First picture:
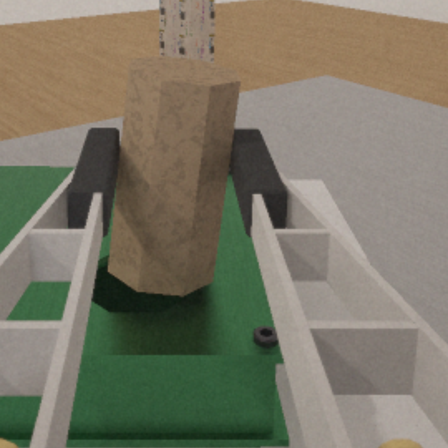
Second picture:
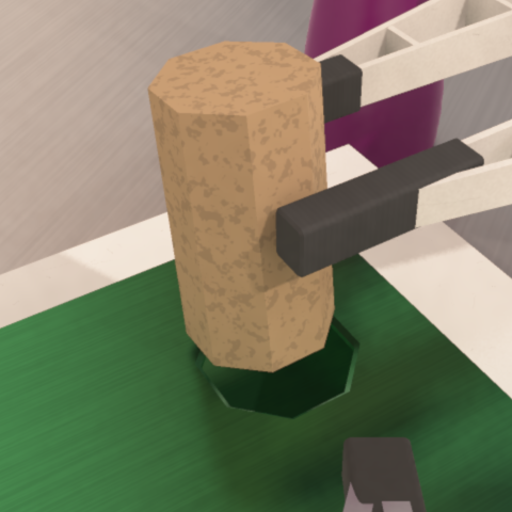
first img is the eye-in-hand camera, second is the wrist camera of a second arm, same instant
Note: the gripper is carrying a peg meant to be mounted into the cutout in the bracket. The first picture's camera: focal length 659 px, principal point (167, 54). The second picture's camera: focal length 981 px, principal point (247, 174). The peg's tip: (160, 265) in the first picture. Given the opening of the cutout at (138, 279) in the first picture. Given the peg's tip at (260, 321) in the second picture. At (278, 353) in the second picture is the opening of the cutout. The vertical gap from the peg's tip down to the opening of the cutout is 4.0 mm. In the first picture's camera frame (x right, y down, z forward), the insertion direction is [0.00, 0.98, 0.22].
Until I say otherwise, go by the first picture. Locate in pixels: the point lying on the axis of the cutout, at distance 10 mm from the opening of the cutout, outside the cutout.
(137, 245)
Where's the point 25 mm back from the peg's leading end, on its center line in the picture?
(171, 178)
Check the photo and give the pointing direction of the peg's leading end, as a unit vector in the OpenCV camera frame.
[-0.11, 0.97, 0.20]
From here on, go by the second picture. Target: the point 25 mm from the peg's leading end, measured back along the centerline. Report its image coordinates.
(249, 217)
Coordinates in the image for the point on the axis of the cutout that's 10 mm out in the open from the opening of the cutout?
(278, 317)
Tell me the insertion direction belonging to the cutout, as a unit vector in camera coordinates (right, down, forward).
[0.02, 0.80, 0.59]
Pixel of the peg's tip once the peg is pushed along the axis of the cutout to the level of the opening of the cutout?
(261, 335)
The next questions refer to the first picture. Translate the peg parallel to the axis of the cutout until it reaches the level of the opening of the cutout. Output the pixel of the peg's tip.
(160, 278)
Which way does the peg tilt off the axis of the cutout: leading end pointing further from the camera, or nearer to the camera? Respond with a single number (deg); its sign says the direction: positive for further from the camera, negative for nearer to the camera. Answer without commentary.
-1
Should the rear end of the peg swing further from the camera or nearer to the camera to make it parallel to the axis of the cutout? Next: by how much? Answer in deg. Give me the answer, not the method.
1° nearer
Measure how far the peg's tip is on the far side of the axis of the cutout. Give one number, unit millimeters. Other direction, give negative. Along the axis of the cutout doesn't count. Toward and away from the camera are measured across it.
0.1
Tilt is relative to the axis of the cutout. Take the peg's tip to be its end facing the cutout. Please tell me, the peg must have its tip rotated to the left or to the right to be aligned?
To the right.
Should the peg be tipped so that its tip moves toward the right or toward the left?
Its tip should move toward the right.
